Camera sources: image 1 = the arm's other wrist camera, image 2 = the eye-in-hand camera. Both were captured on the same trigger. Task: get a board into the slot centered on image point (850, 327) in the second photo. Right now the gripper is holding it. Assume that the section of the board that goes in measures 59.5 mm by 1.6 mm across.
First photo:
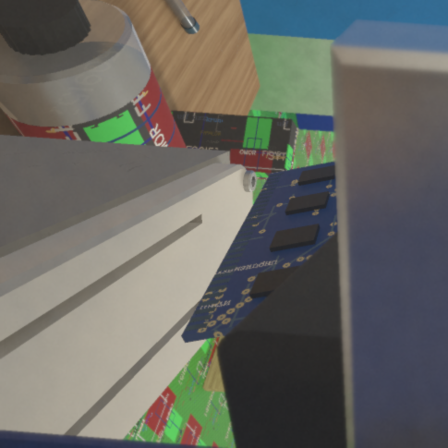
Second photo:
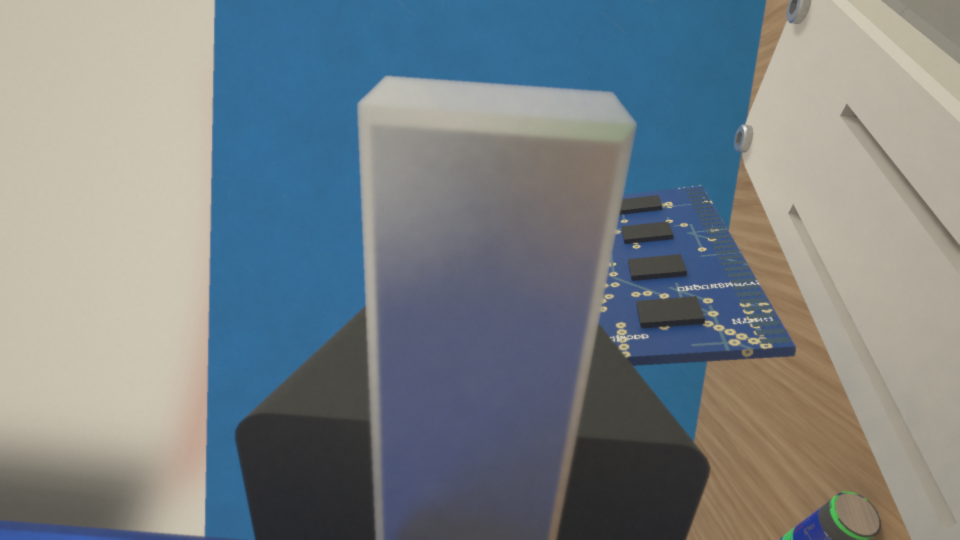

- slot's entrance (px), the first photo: (128, 266)
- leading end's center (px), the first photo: (236, 238)
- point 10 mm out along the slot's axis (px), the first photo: (184, 270)
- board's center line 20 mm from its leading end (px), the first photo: (329, 221)
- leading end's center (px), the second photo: (737, 249)
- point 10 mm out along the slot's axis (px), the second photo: (784, 321)
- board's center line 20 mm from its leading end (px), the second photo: (620, 260)
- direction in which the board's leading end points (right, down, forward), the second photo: [0.97, -0.09, -0.20]
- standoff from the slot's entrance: 13.0 mm
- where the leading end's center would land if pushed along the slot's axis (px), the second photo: (812, 256)
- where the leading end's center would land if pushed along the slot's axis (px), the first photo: (174, 234)

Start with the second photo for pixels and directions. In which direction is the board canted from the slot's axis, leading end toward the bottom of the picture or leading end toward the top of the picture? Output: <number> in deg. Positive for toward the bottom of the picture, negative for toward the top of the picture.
-11

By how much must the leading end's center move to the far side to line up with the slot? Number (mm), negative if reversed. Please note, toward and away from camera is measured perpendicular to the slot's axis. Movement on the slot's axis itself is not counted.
-12.9

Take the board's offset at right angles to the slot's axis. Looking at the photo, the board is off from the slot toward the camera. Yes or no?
No

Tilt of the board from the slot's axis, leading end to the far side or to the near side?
near side

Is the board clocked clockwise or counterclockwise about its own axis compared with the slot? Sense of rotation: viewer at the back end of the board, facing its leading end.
counterclockwise
